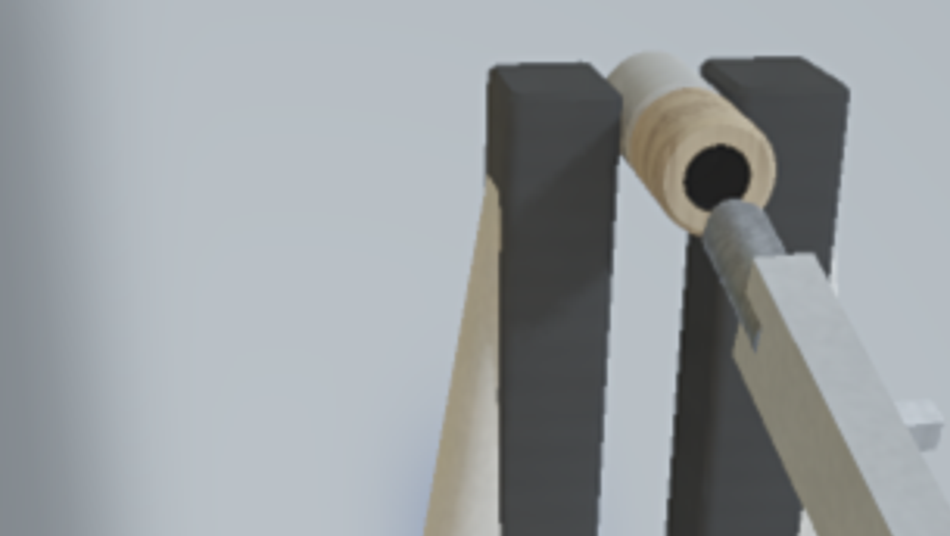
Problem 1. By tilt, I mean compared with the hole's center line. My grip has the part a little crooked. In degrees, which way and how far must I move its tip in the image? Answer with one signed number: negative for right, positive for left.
-6°

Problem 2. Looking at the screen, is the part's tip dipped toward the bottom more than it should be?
No

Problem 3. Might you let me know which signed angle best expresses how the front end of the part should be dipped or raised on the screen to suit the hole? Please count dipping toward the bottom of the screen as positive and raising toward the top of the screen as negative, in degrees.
+19°

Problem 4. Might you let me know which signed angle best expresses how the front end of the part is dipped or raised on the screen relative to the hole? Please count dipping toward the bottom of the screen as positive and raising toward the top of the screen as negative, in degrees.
-19°

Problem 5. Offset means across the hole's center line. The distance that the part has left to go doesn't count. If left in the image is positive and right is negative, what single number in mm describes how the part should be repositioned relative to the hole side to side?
-0.9 mm

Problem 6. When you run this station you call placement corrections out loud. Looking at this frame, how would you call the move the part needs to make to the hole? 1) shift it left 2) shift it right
2
